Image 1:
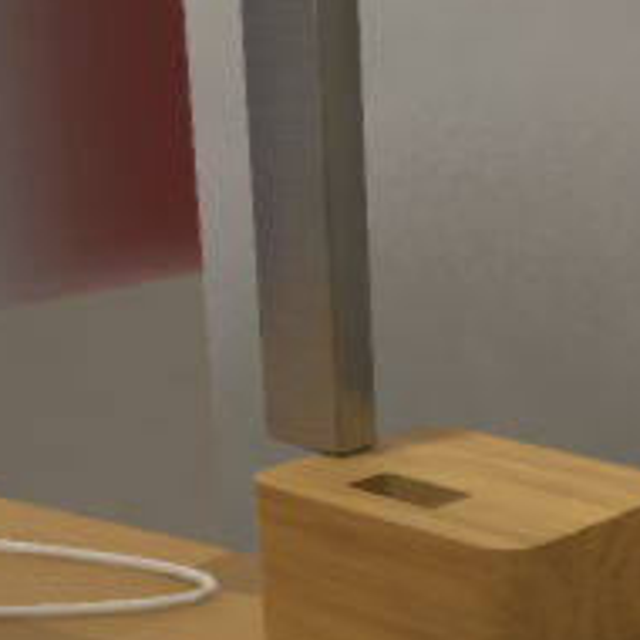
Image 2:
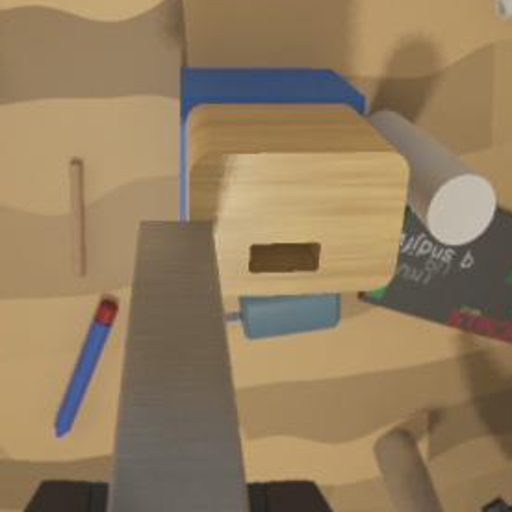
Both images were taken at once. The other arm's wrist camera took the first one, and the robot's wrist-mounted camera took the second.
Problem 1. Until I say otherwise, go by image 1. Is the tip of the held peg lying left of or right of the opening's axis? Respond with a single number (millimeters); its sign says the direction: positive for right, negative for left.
-12
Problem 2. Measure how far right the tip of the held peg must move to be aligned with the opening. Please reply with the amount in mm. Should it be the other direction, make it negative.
12
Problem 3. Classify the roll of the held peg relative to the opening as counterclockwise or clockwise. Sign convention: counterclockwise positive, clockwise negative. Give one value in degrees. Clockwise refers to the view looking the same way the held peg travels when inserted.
0
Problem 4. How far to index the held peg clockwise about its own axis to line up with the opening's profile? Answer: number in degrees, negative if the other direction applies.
0
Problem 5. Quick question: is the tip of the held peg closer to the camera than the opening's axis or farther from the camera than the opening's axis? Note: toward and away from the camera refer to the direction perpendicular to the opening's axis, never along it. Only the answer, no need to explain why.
farther
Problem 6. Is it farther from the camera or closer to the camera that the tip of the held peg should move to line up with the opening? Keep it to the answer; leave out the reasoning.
closer
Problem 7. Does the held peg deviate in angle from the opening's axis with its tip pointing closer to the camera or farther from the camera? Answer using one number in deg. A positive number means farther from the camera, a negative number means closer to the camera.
0
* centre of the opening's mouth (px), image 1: (408, 489)
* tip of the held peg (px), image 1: (321, 444)
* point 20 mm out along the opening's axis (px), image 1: (402, 349)
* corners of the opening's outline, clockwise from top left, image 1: (342, 485), (387, 471), (475, 494), (431, 509)
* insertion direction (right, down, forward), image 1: [0.00, 0.97, 0.25]
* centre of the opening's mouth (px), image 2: (284, 258)
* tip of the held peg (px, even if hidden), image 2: (175, 234)
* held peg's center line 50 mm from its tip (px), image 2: (176, 363)
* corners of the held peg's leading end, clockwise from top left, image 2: (143, 223), (208, 222), (207, 244), (143, 245)
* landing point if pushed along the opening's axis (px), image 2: (175, 233)
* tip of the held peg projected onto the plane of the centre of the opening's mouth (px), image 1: (321, 446)
